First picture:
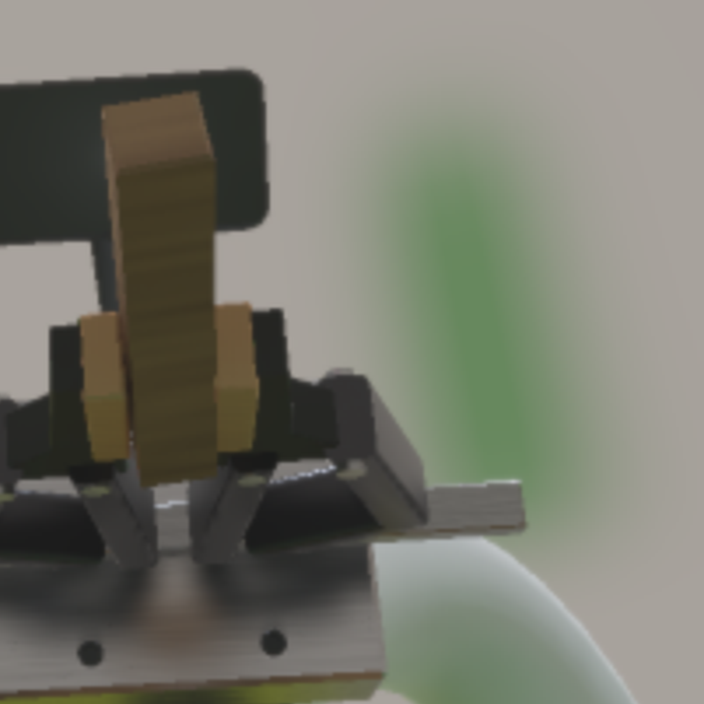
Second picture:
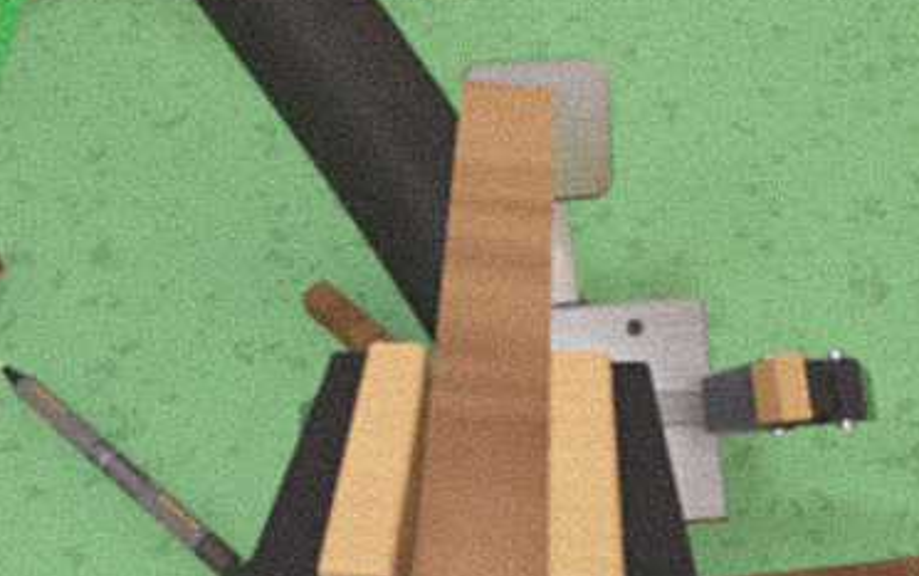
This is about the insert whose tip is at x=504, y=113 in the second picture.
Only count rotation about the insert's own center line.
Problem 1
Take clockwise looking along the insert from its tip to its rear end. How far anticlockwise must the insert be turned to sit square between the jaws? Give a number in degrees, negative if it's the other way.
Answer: -6
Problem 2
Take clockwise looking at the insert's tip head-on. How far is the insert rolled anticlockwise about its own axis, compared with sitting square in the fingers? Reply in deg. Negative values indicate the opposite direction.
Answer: 6
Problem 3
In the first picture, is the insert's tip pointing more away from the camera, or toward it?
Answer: toward
